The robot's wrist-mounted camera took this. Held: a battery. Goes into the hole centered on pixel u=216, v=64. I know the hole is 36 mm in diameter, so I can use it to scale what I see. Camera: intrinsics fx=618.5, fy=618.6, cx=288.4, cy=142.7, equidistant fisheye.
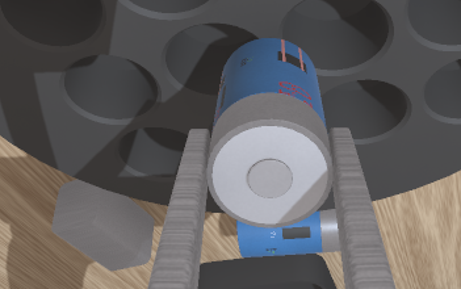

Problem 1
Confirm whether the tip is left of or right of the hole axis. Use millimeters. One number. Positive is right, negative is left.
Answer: 18.5
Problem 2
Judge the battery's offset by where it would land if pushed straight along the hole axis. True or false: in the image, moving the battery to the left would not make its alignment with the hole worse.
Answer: True
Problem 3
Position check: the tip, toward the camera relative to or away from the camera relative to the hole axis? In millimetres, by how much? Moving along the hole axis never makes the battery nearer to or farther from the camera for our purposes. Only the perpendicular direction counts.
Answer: 1.4 mm away
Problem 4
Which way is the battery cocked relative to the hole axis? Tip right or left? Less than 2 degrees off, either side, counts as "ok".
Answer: ok
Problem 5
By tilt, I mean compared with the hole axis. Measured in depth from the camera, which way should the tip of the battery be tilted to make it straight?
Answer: Toward the camera
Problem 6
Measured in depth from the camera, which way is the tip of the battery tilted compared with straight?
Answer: Away from the camera
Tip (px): [269, 82]
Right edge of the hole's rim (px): [267, 66]
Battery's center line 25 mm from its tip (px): [269, 115]
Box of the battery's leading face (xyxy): [221, 37, 316, 125]
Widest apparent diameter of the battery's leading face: 96 px
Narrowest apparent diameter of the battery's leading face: 87 px
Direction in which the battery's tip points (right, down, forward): [-0.03, -0.48, 0.87]
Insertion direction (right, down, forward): [-0.03, -0.80, 0.60]
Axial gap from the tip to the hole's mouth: 6.6 mm
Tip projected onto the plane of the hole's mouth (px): [269, 68]
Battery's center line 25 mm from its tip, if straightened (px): [269, 140]
